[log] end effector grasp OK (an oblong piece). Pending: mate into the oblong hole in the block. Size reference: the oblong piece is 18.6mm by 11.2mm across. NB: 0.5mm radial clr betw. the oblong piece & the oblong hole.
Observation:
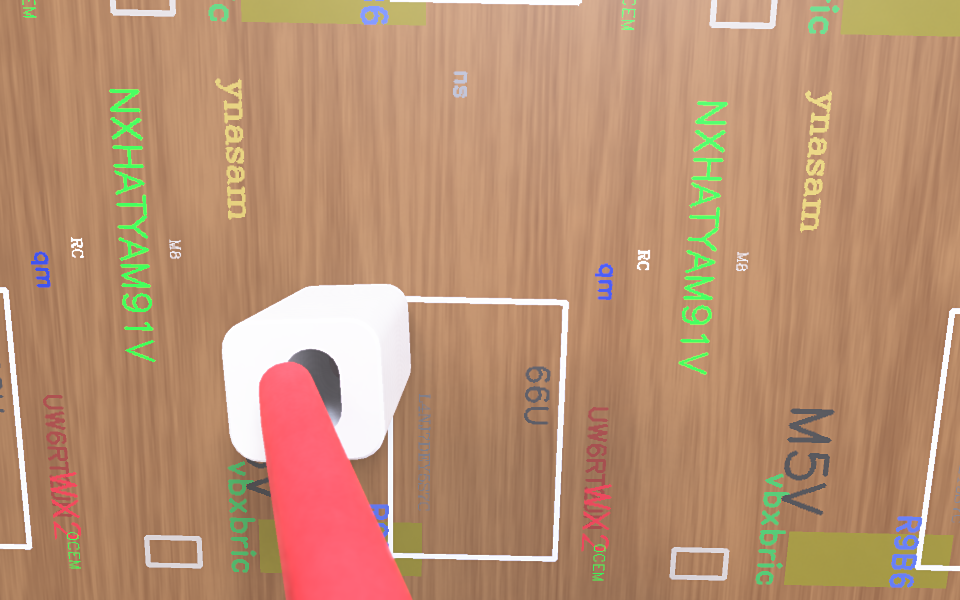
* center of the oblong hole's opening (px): (313, 392)
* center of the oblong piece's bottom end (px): (287, 404)
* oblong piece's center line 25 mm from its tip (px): (299, 446)
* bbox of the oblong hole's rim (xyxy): [284, 349, 341, 434]
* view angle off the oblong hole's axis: 22 degrees
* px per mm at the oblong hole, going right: 4.6
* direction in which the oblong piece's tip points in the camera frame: [-0.35, -0.15, 0.92]
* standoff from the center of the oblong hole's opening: 5.1 mm
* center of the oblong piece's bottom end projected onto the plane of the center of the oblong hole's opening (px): (294, 397)
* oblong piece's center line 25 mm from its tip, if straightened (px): (245, 449)

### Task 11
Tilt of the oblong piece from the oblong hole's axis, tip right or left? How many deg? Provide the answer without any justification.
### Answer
21 degrees left

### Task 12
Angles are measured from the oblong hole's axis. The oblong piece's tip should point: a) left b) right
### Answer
b

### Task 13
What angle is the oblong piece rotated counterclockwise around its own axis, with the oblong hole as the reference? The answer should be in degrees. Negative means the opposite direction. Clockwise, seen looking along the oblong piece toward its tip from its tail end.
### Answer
-1

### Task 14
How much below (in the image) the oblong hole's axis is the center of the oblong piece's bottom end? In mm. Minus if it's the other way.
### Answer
1.2
